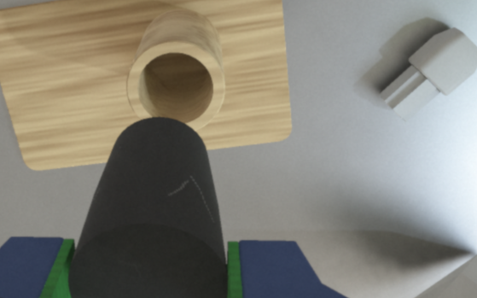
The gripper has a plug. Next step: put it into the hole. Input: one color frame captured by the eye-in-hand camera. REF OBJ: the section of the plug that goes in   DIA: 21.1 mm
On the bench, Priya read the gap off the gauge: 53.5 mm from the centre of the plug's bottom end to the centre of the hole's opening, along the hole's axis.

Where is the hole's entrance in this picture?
[175, 89]
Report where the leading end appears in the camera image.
[159, 159]
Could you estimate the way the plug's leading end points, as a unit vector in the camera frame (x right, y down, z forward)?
[0.03, -0.50, 0.87]
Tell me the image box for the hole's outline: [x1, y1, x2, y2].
[137, 52, 213, 124]
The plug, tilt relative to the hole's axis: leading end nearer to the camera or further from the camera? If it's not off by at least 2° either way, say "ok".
Nearer
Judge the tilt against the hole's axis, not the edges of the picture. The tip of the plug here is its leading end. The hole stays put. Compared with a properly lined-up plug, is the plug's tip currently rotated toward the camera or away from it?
The tip is rotated 4° toward the camera.
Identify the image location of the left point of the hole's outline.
[137, 83]
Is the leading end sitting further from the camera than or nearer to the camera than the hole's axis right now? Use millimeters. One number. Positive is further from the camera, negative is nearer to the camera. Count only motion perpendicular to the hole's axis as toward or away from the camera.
-4.4
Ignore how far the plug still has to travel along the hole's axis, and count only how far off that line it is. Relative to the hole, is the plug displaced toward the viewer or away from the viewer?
Toward the viewer
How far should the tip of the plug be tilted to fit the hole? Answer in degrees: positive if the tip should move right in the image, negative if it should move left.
+2°
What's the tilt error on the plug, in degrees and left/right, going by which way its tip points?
2° left
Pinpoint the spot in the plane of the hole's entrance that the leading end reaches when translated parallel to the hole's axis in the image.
[174, 74]
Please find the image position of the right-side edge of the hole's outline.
[212, 95]
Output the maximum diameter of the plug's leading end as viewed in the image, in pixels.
96
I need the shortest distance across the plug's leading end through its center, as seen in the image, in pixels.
82
